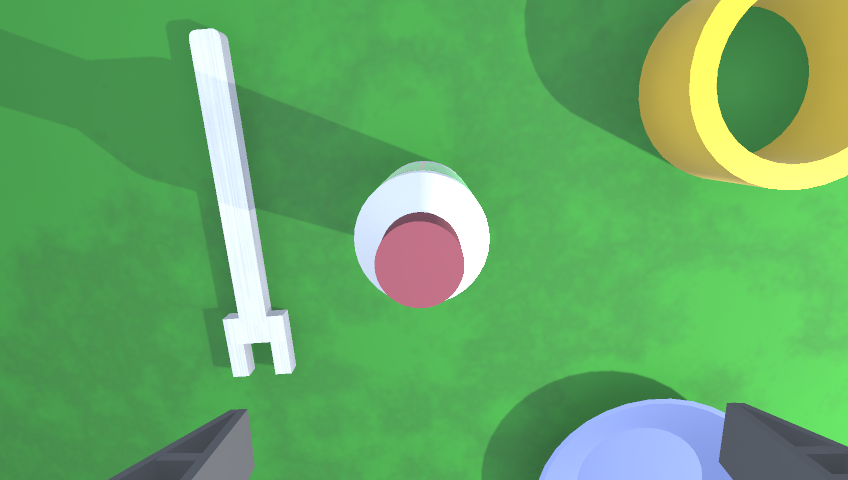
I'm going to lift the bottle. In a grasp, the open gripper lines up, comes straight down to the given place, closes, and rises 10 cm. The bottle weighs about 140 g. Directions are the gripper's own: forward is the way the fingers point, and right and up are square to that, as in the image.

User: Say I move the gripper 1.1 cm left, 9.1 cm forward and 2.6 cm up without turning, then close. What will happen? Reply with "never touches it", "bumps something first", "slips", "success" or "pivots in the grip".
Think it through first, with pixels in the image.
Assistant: Open fingertips: [305, 229] and [555, 224]
Their height above the table: 7.7 cm
Way in: clear.
The fingers overlap it by 3.9 cm from their tips.
Width at the pads: 5.2 cm
Once gripped, the pads press on it head-on.
Weight: about 140 g
Center of mass: [423, 224], 0.4 cm horizontally from the middle of where it's gripped
The pads can hold that.
Answer: success

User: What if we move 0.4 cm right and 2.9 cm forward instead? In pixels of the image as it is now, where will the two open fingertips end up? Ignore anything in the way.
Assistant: [305, 369] and [669, 364]

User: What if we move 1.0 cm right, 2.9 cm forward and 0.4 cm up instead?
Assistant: [327, 356] and [694, 350]

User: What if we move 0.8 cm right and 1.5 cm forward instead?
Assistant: [309, 398] and [719, 393]

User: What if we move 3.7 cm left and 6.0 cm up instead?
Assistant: [18, 154] and [556, 141]

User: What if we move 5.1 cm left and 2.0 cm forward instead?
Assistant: [85, 388] and [467, 383]

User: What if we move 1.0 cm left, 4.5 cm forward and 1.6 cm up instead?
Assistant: [271, 293] and [600, 287]
